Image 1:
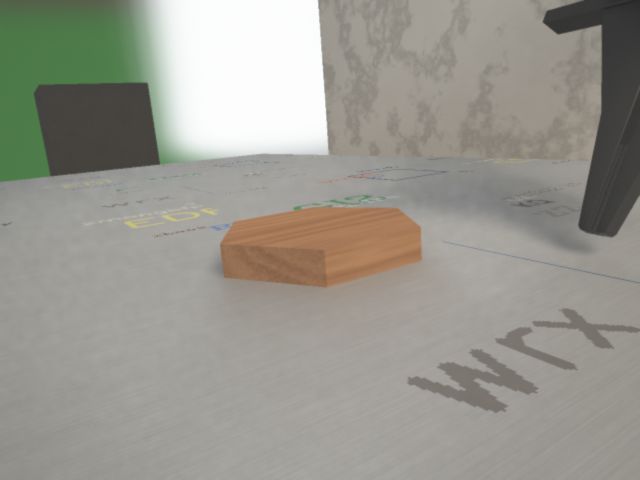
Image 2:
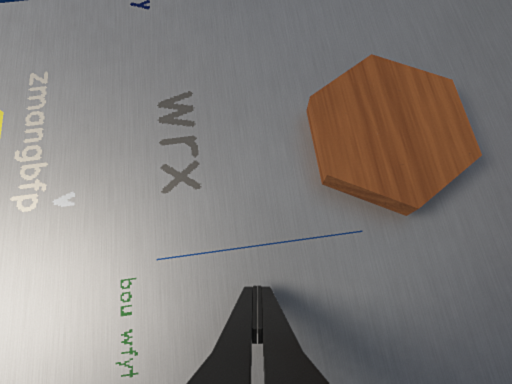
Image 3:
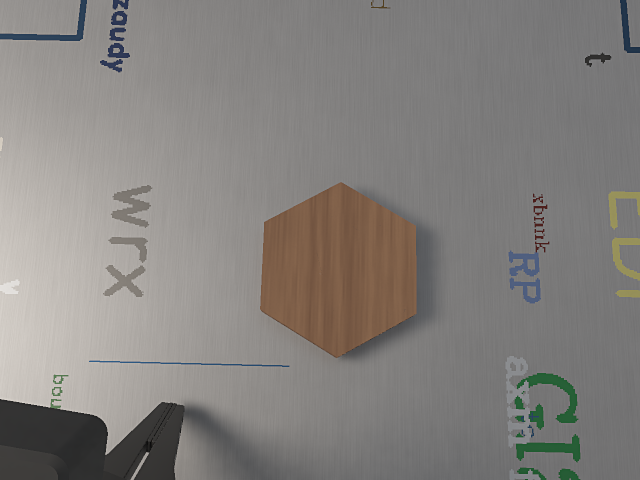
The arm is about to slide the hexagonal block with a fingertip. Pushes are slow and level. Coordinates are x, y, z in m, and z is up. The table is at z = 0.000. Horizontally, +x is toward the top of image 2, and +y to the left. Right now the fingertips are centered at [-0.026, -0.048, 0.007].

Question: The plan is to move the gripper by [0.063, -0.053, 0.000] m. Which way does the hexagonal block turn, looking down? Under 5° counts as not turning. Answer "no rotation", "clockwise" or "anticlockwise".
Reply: no rotation

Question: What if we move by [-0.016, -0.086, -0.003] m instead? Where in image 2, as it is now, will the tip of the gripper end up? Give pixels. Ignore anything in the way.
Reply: [473, 333]
